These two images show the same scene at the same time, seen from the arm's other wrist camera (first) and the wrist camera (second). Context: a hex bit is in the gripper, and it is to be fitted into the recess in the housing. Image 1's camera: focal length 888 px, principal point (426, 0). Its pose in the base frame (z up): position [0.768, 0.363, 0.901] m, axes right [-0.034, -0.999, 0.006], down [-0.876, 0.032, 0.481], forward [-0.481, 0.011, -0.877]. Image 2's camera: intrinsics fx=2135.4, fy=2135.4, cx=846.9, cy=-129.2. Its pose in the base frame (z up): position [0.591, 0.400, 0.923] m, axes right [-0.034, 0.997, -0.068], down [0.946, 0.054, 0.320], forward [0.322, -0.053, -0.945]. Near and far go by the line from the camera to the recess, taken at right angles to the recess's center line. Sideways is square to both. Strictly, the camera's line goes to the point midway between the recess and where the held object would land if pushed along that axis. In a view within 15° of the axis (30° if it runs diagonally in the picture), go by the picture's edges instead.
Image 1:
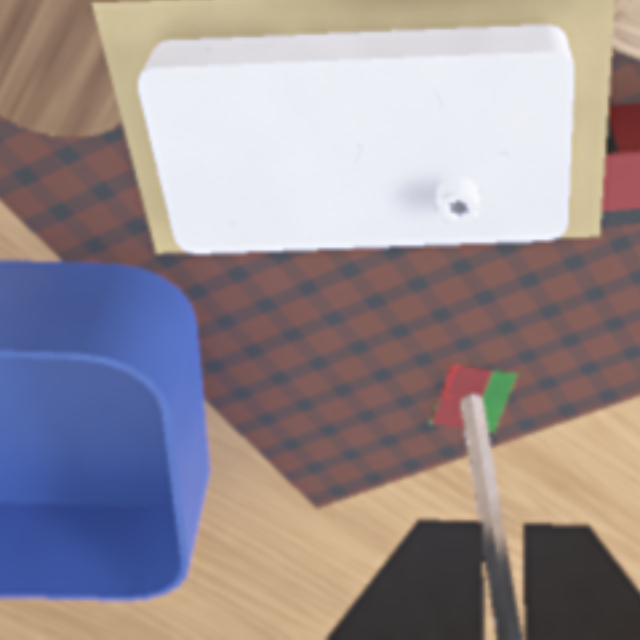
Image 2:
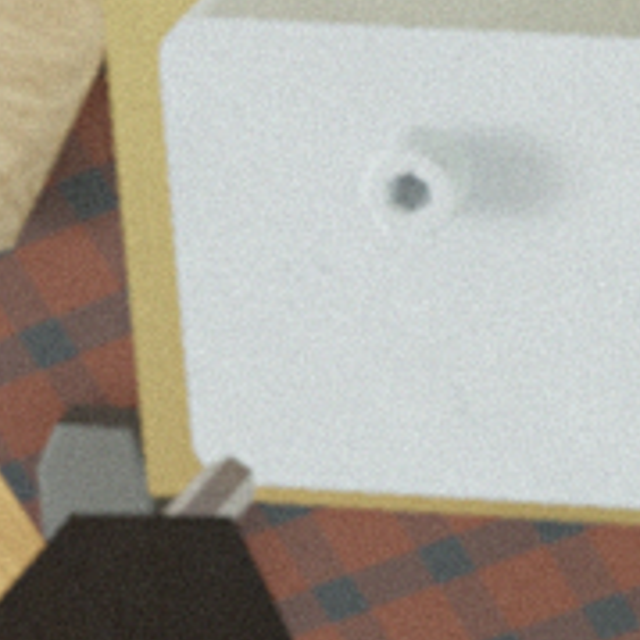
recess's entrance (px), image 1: (457, 209)
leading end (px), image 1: (471, 400)
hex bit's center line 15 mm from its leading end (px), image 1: (489, 515)
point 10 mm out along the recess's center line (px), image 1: (459, 252)
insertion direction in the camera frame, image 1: [-0.01, -0.48, 0.88]
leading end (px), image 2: (232, 477)
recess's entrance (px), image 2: (410, 194)
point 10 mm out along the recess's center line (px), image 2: (371, 262)
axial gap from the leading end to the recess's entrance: 36.2 mm
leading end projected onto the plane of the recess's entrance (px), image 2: (402, 183)
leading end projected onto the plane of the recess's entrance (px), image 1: (460, 213)
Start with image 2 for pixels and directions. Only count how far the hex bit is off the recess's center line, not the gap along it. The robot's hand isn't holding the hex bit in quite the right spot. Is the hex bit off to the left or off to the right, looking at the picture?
It's off to the left.
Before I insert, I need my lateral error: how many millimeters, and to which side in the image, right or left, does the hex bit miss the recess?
0.9 mm, left
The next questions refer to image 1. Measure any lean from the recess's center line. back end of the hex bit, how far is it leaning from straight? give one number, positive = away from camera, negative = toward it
+5°
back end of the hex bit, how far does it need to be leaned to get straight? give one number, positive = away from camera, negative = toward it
-5°
